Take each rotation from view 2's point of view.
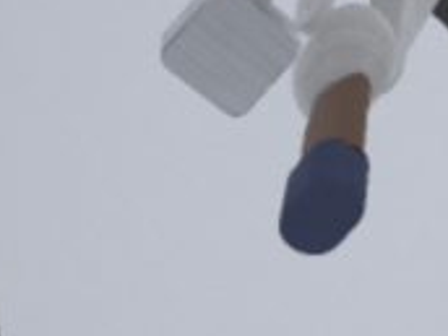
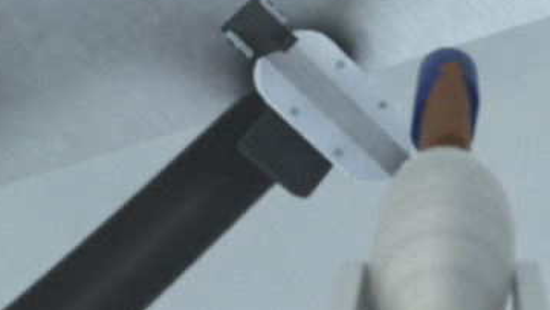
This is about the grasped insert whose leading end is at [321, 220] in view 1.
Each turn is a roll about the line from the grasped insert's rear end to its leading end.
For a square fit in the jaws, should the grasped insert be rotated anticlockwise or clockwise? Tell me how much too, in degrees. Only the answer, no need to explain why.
Anticlockwise, 9°

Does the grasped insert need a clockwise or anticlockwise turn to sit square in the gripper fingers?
Anticlockwise
